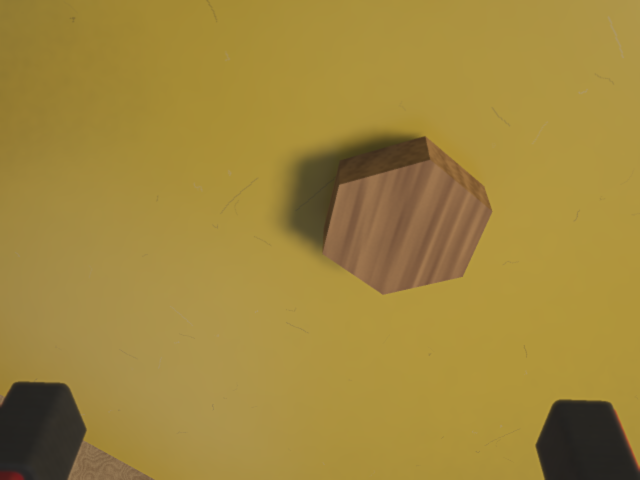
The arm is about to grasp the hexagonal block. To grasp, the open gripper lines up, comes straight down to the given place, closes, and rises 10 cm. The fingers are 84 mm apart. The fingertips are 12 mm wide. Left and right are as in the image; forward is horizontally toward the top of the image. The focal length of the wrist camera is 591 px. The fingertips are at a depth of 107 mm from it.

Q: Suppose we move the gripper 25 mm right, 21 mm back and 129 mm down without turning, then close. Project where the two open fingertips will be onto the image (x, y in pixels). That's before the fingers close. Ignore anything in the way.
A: (280, 150) and (507, 155)

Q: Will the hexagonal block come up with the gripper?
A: No.

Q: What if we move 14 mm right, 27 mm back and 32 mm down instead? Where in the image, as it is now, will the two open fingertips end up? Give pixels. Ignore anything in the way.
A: (203, 366) and (539, 377)

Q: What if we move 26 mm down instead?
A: (121, 305) and (511, 317)
